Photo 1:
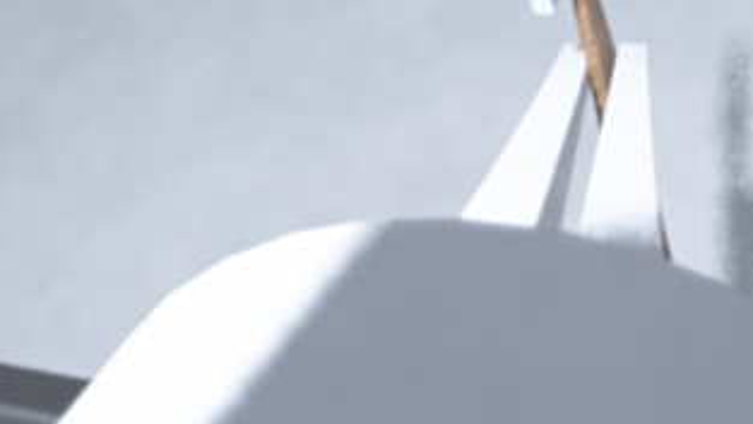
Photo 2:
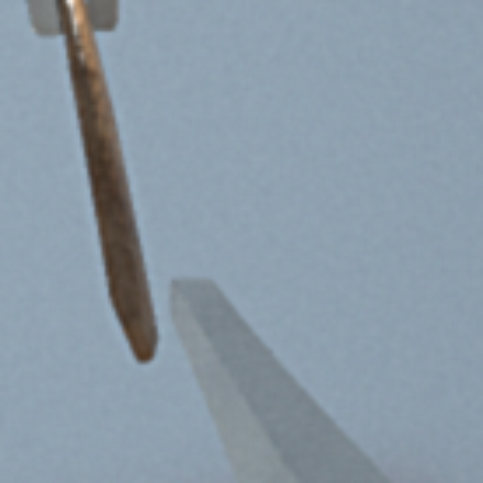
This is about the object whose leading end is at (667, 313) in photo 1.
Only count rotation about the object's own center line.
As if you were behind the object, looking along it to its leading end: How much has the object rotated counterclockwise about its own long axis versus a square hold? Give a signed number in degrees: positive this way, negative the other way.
-9
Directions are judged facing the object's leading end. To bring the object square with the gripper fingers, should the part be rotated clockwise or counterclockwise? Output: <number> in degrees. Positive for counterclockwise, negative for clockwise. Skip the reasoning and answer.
-9
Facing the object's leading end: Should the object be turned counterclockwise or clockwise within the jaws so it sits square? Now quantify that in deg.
9° clockwise
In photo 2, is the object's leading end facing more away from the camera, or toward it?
Toward
